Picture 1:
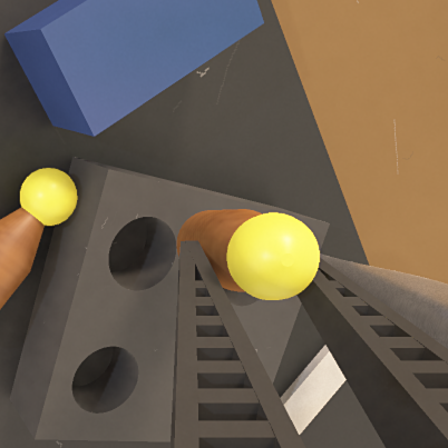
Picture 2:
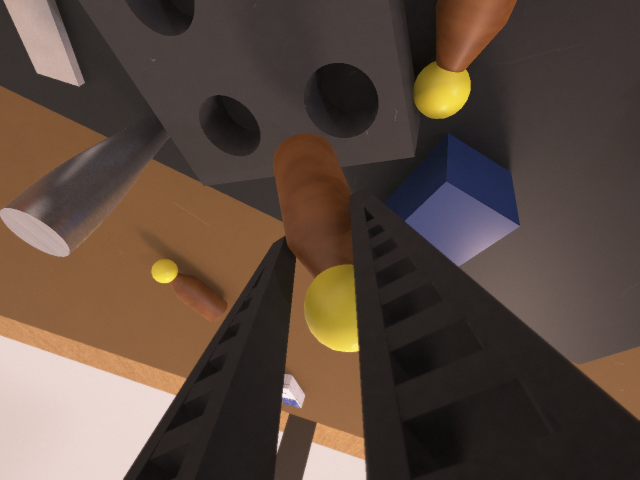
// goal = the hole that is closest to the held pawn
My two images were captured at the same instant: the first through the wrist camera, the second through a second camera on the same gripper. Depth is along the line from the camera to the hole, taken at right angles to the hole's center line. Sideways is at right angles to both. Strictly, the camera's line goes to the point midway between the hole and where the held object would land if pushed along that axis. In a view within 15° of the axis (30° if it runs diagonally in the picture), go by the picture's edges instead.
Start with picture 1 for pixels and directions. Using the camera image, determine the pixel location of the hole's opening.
(143, 254)
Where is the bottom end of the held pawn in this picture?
(210, 244)
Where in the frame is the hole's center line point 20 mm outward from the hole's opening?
(179, 274)
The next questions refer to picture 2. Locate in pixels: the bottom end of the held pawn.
(304, 161)
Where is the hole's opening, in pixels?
(340, 103)
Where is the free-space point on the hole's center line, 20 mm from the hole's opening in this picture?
(323, 137)
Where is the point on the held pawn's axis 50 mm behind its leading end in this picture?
(342, 294)
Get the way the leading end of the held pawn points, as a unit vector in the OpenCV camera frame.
[-0.19, -0.72, 0.67]
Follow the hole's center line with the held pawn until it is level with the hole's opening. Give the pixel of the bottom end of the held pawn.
(317, 136)
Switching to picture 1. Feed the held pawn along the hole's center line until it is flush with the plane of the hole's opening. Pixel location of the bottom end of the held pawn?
(181, 231)
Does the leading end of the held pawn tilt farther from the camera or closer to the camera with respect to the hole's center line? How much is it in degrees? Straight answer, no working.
farther, 26°
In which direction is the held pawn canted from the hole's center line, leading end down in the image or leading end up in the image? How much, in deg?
down, 2°
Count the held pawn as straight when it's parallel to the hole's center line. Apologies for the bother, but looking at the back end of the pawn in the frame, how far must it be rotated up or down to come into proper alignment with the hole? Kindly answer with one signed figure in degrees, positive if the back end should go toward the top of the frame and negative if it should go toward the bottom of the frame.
-2°
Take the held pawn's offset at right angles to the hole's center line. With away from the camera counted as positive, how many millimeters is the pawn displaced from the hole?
8.7 mm
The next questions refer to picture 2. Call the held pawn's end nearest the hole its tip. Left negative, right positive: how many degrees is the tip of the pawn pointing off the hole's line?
-23°
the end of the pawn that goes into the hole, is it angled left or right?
left
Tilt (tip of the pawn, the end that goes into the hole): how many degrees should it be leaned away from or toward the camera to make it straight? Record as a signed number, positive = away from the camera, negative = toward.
-12°
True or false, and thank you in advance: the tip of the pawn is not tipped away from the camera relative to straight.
False
